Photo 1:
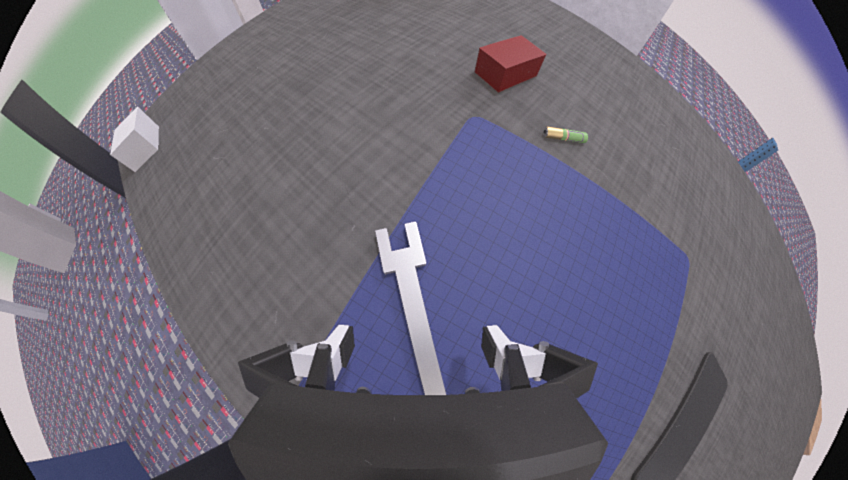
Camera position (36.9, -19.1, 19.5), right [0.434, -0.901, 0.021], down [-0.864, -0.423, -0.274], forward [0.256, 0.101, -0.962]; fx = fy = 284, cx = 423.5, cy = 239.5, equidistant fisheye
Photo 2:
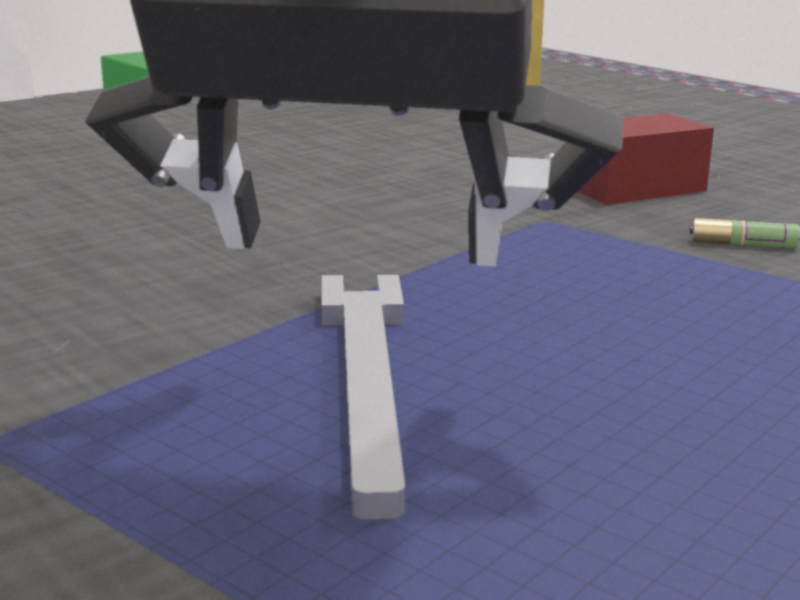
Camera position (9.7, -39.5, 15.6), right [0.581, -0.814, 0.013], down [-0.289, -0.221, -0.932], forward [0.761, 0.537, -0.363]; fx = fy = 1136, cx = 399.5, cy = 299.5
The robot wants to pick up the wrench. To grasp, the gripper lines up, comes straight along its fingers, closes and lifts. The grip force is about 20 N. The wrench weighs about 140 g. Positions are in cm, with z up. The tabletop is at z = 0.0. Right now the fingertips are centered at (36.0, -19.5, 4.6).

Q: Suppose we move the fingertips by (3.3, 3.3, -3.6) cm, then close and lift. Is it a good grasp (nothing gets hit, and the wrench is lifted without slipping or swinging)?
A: No.
